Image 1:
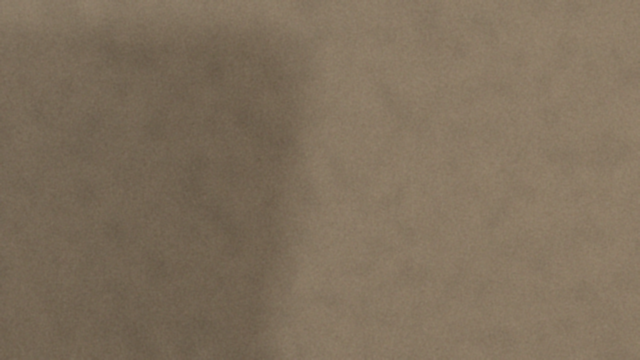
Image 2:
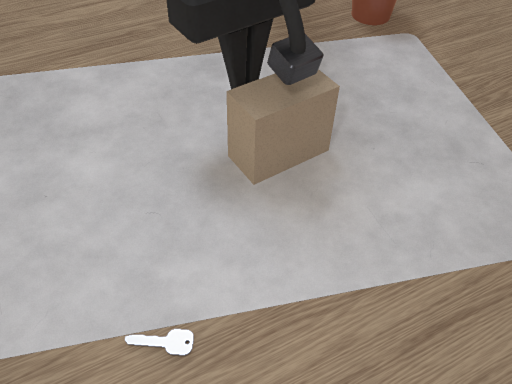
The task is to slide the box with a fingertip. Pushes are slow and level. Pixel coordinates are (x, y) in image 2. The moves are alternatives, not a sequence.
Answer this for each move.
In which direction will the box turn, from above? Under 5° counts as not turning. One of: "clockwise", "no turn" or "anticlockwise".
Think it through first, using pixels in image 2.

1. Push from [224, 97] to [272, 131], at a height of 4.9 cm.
Center of mass: [281, 122]
Looking along the push, its line passes 2.2 cm right of the center of mass.
Pushing on the right turns it counterclockwise.
Answer: anticlockwise

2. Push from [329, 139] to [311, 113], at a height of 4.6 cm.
Center of mass: [281, 122]
Looking along the push, its line passes 3.3 cm right of the center of mass.
Pushing on the right turns it counterclockwise.
Answer: anticlockwise

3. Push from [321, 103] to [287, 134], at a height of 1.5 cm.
Center of mass: [281, 122]
The line of the push goes through the center of mass.
That leaves almost no lever to turn it.
Answer: no turn

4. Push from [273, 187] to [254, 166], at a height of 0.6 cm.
Center of mass: [281, 122]
Looking along the push, its line passes 3.6 cm left of the center of mass.
Pushing on the left turns it clockwise.
Answer: clockwise

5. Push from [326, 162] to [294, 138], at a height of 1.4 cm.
Center of mass: [281, 122]
Looking along the push, its line passes 1.8 cm right of the center of mass.
Pushing on the right turns it counterclockwise.
Answer: anticlockwise

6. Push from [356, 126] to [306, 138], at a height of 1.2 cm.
Center of mass: [281, 122]
Looking along the push, its line passes 0.1 cm left of the center of mass.
That leaves almost no lever to turn it.
Answer: no turn
